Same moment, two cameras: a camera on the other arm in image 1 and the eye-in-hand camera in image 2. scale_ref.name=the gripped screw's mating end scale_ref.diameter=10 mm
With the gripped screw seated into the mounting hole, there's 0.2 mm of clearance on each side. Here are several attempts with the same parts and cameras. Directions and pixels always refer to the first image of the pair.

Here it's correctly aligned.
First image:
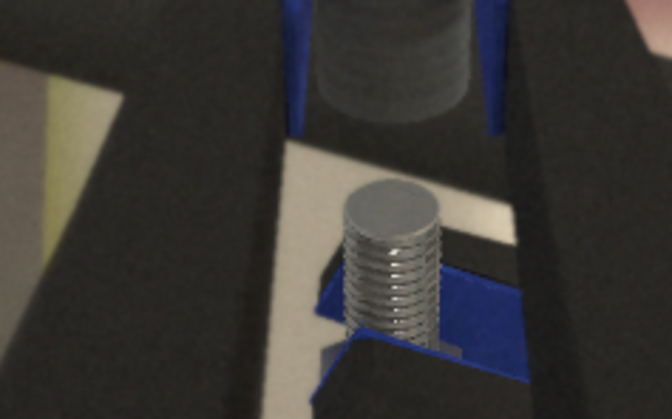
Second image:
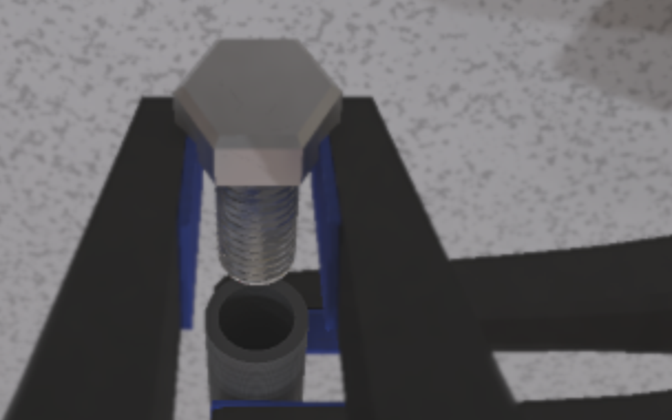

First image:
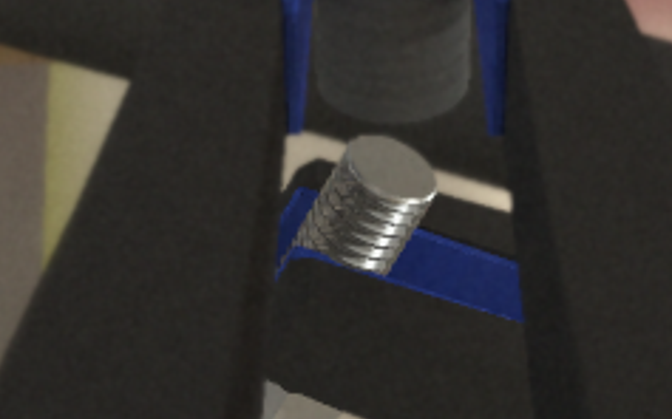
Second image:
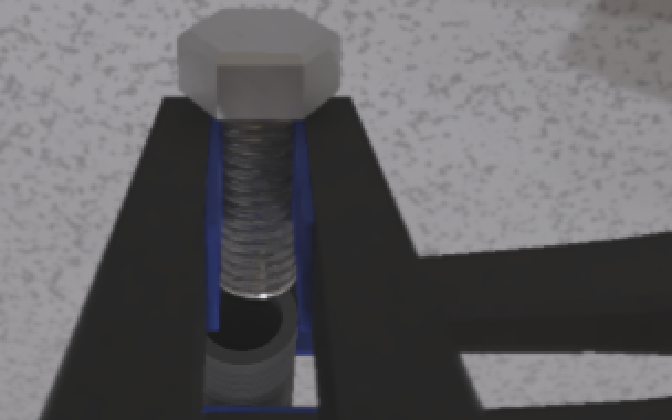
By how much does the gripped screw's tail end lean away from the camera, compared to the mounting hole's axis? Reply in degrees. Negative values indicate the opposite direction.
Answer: -1
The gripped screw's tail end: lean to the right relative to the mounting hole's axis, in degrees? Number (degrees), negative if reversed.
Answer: -25
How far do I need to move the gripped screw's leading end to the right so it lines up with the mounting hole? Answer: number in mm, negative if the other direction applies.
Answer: -0.1
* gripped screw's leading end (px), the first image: (393, 166)

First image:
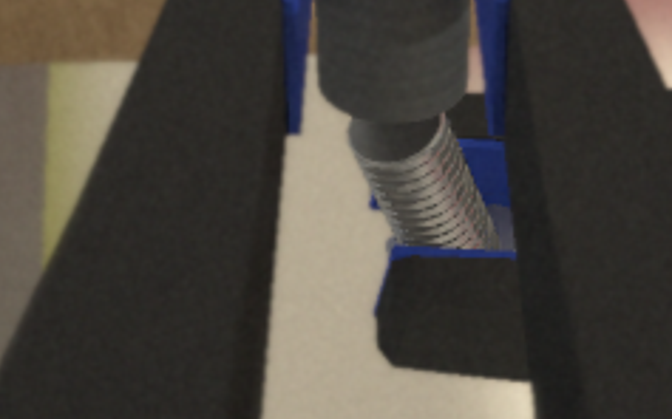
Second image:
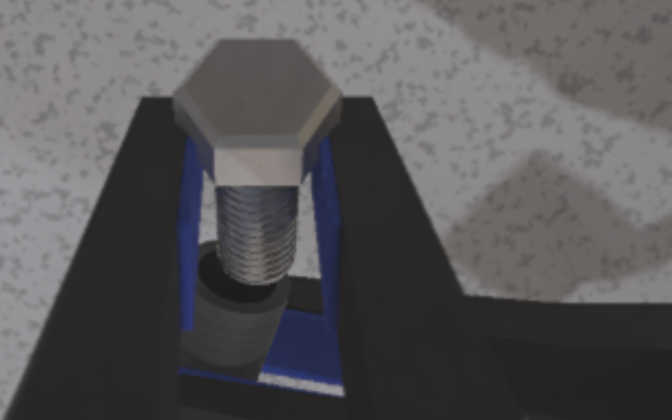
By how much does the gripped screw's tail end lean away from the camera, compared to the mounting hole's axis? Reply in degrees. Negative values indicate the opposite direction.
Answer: 15
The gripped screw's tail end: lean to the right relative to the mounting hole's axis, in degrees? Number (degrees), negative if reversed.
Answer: 16
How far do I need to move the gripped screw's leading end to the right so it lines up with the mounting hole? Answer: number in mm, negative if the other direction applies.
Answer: -0.2
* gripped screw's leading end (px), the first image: (394, 123)

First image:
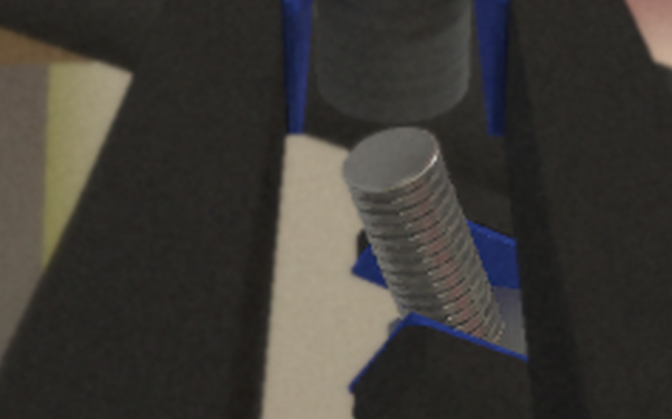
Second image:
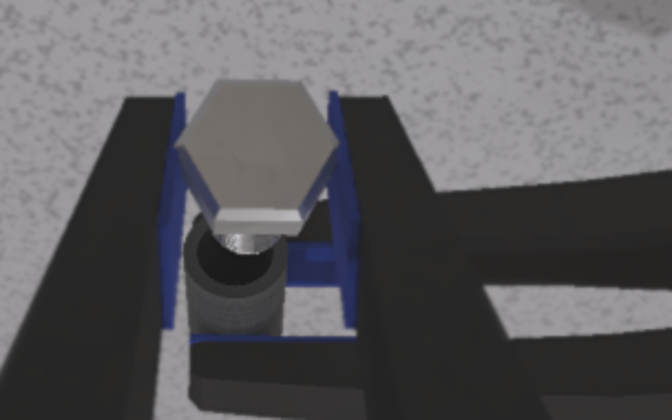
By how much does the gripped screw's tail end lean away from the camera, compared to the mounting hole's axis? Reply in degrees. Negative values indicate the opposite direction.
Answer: -2
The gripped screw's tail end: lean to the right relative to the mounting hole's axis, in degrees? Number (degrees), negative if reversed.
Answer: 17
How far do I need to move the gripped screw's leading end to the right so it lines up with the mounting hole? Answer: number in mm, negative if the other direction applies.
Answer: 0.4
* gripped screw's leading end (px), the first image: (388, 156)
